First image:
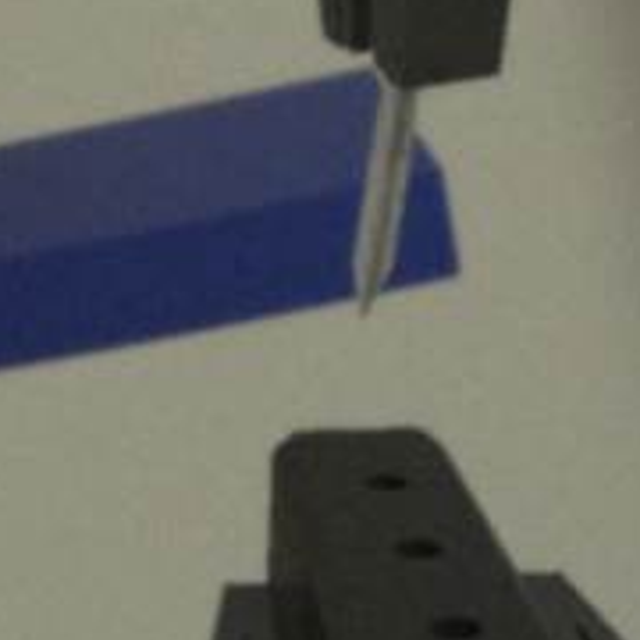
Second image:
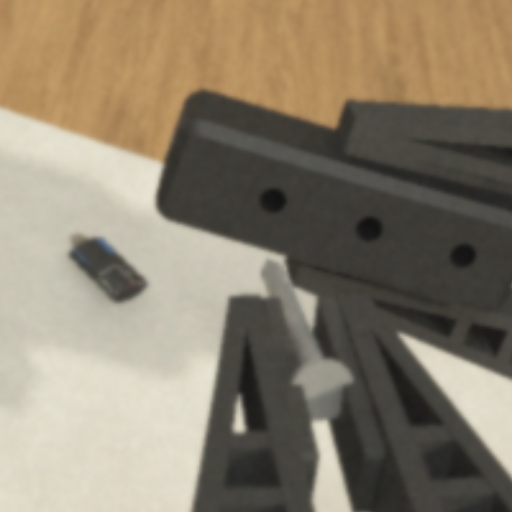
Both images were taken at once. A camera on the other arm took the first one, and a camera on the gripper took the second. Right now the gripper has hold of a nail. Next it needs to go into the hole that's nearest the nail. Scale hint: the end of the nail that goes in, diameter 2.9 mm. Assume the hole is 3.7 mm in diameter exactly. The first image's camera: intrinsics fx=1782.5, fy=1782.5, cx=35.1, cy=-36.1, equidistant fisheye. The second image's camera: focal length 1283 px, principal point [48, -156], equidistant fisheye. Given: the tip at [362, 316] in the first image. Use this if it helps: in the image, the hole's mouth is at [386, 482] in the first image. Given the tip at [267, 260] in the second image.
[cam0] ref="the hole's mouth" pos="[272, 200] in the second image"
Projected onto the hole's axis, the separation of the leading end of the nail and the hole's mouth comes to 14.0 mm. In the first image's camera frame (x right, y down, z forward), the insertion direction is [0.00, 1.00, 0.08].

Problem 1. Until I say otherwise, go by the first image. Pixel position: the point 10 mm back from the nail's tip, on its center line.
[384, 195]
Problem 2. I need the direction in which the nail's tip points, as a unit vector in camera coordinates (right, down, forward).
[-0.11, 0.98, 0.19]
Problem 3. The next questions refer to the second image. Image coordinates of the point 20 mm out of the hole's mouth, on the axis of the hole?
[272, 261]
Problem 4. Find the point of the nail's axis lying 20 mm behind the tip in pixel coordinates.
[293, 322]
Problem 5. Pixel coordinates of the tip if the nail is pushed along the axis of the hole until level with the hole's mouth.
[268, 217]
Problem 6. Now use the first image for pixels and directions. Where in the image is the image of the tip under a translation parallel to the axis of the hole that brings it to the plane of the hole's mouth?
[355, 484]
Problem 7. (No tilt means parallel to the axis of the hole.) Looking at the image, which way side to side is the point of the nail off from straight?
Left
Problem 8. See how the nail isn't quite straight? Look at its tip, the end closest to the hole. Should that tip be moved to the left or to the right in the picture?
Right
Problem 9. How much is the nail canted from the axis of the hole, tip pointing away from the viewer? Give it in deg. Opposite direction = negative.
+6
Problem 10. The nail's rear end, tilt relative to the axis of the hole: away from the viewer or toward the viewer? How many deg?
6 degrees toward
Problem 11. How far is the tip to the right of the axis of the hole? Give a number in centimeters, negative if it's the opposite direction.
-0.25
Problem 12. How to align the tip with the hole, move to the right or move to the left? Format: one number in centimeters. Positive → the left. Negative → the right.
-0.25
